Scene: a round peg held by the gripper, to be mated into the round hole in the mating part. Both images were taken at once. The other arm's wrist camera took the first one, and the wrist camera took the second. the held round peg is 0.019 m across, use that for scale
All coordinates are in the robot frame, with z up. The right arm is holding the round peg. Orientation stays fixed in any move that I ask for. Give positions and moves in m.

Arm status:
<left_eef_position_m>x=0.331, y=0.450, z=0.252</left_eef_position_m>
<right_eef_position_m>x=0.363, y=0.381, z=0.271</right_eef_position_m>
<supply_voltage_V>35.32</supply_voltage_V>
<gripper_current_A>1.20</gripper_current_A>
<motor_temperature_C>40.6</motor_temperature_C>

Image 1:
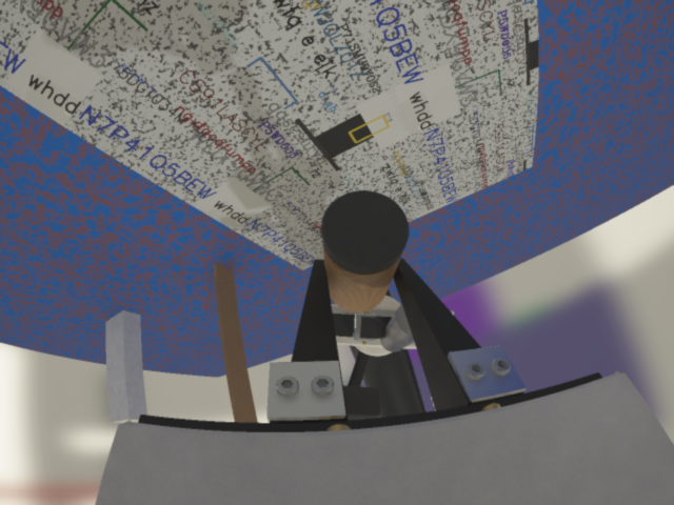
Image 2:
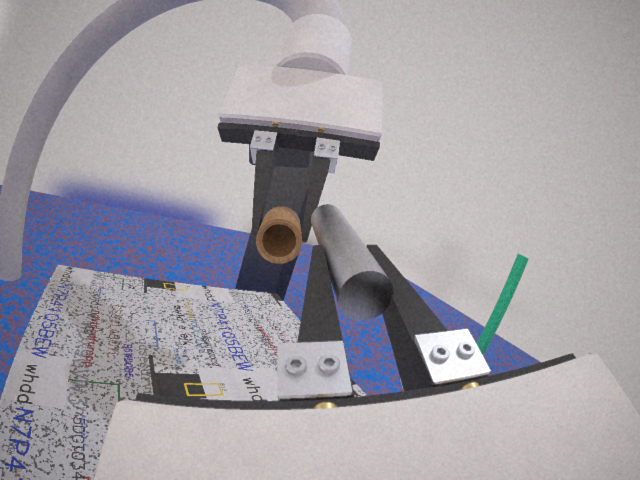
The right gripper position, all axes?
x=0.363, y=0.381, z=0.271
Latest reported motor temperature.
40.6 C
